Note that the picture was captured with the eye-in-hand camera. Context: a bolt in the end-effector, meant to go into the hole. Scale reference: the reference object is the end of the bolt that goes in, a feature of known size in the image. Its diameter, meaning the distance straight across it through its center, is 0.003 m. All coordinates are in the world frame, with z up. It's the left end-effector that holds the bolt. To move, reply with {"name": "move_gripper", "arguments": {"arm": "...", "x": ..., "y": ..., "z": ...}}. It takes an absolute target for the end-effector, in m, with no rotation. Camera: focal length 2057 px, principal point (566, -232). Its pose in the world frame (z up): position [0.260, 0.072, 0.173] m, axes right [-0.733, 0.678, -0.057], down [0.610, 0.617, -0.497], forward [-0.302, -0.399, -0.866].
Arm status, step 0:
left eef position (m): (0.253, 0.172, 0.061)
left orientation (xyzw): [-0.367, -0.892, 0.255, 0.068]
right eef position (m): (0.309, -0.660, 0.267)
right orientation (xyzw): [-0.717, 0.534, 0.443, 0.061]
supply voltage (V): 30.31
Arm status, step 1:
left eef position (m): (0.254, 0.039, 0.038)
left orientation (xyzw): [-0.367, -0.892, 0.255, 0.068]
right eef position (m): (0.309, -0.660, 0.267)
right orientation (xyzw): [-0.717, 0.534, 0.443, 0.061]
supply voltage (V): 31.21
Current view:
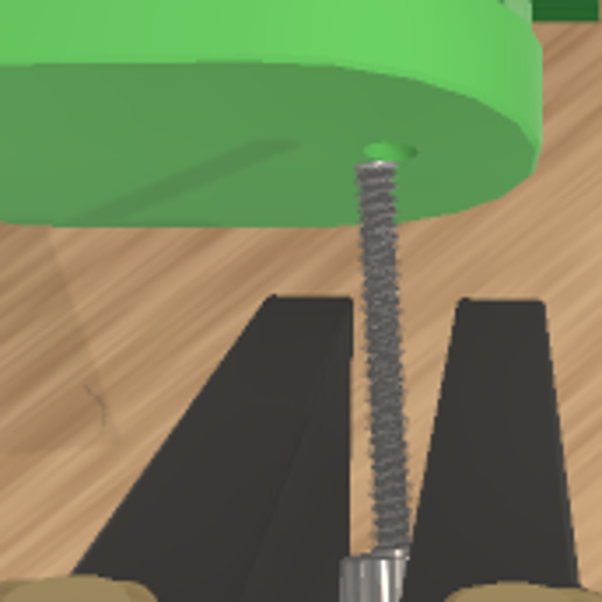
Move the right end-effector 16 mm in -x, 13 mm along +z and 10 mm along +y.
{"name": "move_gripper", "arguments": {"arm": "right", "x": 0.293, "y": -0.650, "z": 0.280}}

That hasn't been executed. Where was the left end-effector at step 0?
(0.253, 0.172, 0.061)

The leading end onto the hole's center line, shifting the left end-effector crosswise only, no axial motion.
{"name": "move_gripper", "arguments": {"arm": "left", "x": 0.254, "y": 0.039, "z": 0.029}}
